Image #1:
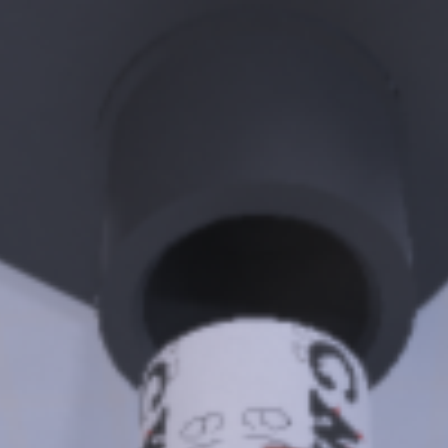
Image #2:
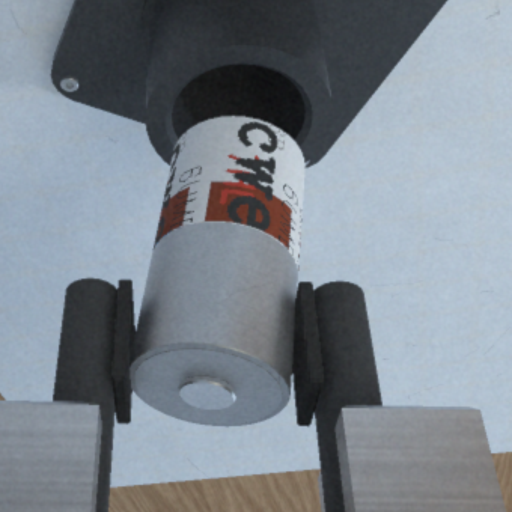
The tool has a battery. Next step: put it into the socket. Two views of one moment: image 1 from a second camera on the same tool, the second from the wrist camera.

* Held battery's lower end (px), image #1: (253, 394)
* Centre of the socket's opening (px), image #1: (256, 317)
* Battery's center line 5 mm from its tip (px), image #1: (253, 428)
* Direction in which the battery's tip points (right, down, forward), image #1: [0.03, -0.85, 0.53]
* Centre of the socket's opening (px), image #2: (238, 122)
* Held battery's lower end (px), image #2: (238, 165)
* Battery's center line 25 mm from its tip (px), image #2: (224, 265)
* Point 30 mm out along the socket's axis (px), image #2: (244, 232)
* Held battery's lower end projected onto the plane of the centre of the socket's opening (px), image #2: (235, 120)
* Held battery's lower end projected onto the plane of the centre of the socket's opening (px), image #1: (251, 320)
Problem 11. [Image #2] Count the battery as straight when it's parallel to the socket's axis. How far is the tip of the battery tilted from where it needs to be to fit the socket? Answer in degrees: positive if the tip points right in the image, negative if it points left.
+8°
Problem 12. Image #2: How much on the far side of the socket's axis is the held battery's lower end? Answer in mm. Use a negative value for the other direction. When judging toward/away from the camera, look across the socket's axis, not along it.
-0.5
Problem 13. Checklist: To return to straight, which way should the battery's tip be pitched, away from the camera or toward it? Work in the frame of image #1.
The tip should be pitched 8° away from the camera.
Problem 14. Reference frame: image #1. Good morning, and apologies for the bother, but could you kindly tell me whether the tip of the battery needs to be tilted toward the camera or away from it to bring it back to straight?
Away
